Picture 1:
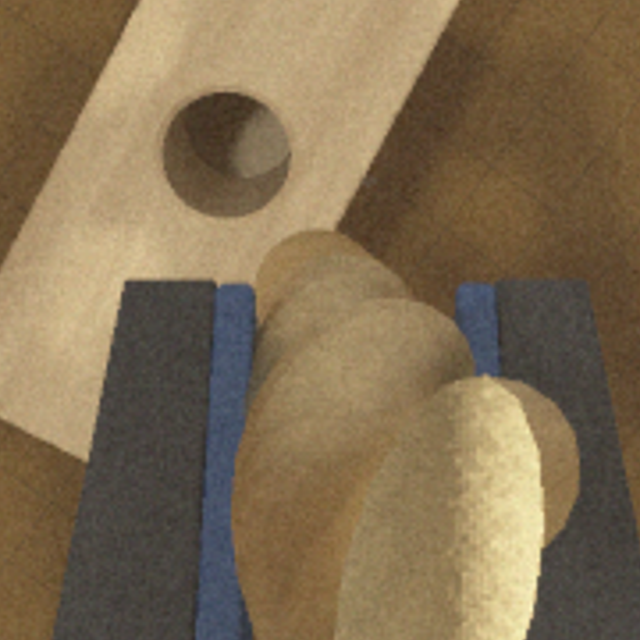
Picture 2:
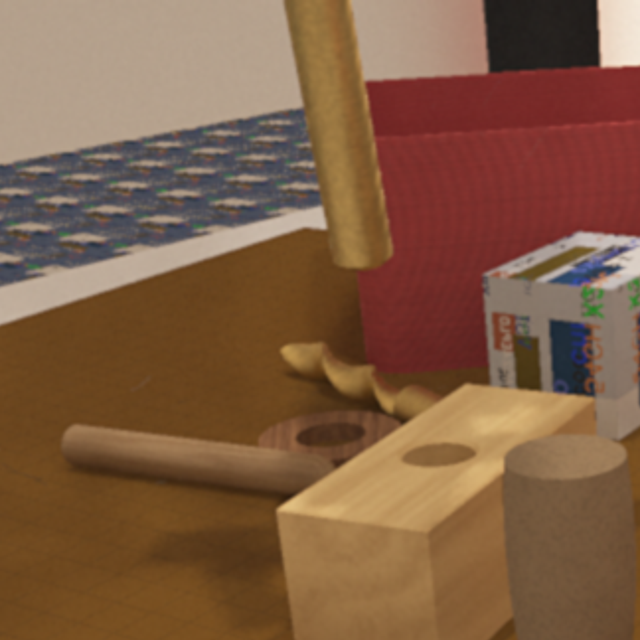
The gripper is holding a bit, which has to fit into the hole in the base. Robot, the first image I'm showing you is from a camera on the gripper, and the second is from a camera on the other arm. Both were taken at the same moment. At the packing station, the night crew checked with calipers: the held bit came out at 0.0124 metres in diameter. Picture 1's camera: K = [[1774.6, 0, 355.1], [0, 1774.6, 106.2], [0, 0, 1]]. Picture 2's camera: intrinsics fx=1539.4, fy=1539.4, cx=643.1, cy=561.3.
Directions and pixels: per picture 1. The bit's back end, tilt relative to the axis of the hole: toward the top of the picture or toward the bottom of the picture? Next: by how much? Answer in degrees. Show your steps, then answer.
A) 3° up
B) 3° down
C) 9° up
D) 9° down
Leading end at x=316, y=290
50 mm back along its center line: x=335, y=337
If it were straight, that would be at x=301, y=450
The difference has a component of 110.1 px toward the top of the picture
At about 13.53 px/mm, that's 110.1 / 13.53 = 8.1 mm
Its back end leans asin(8.1 / 50) = 9° that way, so its leading end points toward the bottom of the picture
Answer: C
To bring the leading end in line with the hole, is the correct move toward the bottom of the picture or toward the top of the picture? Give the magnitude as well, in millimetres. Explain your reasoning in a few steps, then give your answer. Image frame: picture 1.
Leading end at x=316, y=290, hole at x=225, y=156
Gap along the axis ≈ 40.2 mm
Pushed straight in, it lands at x=323, y=215
Its miss has a component of 58.5 px toward the bottom of the picture
Scale that way ≈ 8.08 px/mm
Offset = 58.5 / 8.08 = 7.2 mm
Answer: 7.2 mm up
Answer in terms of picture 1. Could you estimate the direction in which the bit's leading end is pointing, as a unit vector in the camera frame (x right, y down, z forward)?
[-0.05, 0.04, 1.00]
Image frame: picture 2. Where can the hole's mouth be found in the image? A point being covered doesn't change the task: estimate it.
x=438, y=451
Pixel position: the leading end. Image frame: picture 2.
x=363, y=260
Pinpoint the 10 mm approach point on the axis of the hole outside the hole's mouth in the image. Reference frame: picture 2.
x=434, y=407
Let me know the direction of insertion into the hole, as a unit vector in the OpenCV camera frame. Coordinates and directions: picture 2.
[0.03, 0.90, 0.43]
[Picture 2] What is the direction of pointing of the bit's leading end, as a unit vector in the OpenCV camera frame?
[0.06, 0.82, 0.57]
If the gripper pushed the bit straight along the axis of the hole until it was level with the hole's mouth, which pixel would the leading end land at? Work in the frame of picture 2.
x=383, y=443
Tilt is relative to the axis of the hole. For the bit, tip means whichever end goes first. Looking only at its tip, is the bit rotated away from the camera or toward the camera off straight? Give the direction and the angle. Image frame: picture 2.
Away from the camera, 9°
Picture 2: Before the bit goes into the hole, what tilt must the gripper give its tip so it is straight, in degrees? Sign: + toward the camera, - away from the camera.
+9°
